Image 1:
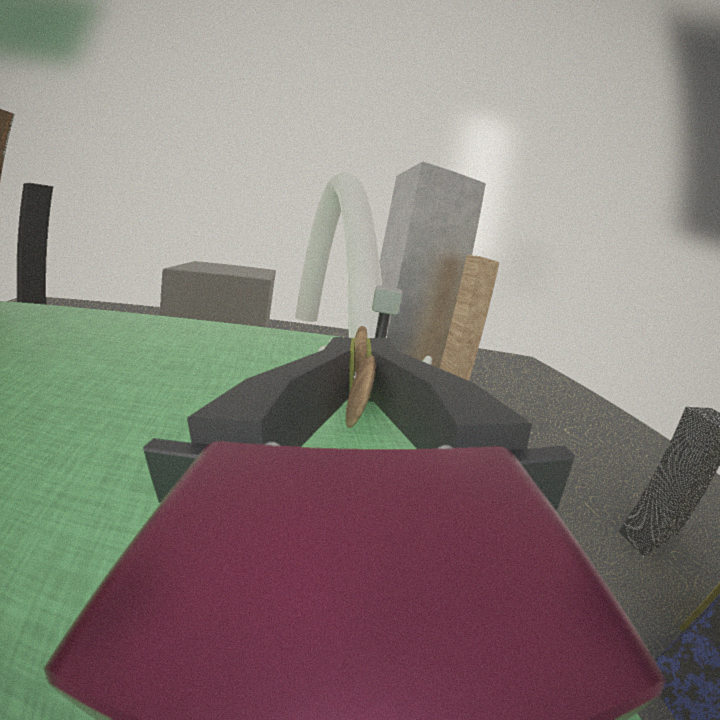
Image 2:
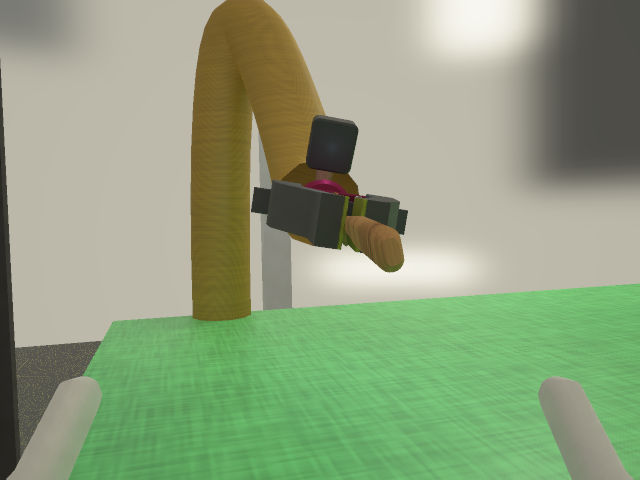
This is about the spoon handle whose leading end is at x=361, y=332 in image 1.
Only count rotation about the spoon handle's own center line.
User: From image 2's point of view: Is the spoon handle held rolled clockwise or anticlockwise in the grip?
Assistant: anticlockwise

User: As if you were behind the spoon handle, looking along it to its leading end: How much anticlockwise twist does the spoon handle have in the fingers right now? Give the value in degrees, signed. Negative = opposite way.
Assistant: -21

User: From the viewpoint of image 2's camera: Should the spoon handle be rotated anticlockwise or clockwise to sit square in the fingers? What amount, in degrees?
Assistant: clockwise, 21°
